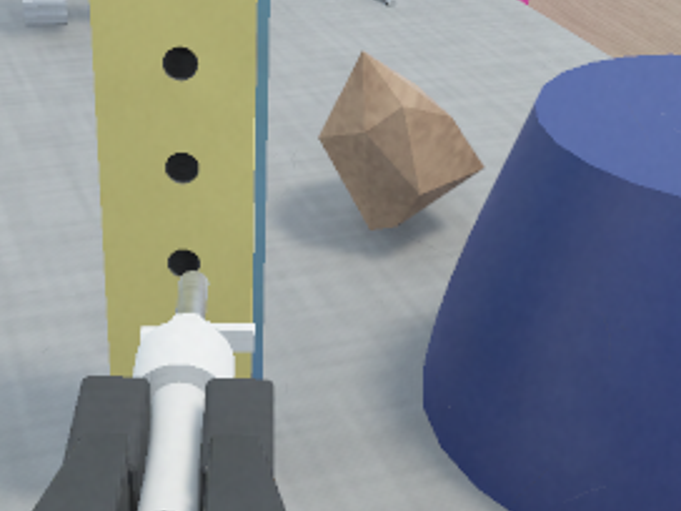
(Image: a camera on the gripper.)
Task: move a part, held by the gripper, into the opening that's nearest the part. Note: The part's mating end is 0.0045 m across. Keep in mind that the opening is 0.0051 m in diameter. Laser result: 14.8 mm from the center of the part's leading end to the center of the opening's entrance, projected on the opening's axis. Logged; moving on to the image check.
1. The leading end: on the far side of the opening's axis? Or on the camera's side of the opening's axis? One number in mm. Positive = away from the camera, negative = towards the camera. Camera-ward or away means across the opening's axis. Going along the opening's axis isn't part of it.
-5.5
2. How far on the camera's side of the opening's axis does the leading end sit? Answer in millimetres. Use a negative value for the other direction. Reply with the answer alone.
+5.5
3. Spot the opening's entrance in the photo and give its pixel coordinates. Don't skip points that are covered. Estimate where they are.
[183, 263]
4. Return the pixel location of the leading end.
[193, 282]
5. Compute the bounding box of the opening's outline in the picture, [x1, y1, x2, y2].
[168, 250, 199, 276]
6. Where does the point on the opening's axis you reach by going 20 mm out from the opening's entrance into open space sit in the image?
[175, 330]
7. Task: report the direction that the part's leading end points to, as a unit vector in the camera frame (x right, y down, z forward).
[0.01, -0.50, 0.87]
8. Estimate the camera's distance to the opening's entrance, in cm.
20.3 cm
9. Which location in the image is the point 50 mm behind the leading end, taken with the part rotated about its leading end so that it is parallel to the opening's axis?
[169, 503]
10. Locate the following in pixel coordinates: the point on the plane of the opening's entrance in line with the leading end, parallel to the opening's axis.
[199, 235]
